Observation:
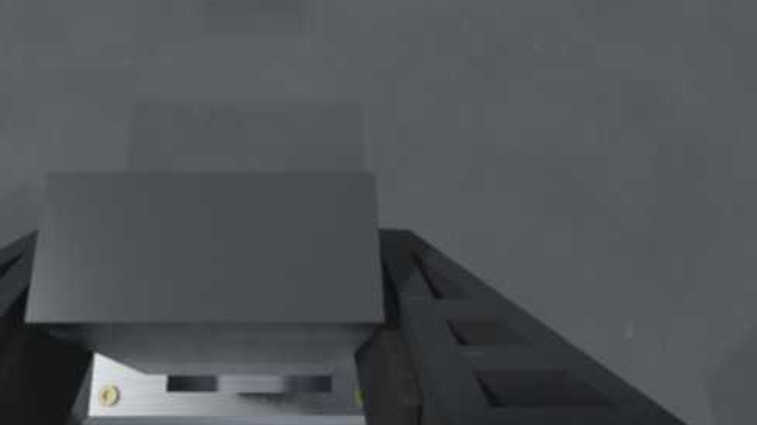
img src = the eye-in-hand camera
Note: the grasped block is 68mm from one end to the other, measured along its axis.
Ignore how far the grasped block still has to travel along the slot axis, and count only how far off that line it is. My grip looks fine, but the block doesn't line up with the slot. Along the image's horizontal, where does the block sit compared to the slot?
To the left of it.
